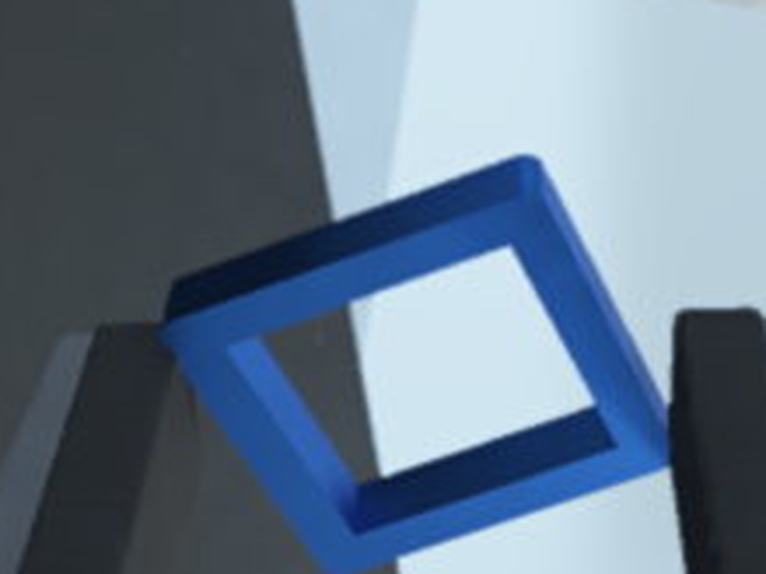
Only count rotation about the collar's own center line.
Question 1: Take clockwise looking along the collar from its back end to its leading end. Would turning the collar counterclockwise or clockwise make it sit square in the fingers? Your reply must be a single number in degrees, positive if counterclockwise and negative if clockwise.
-21
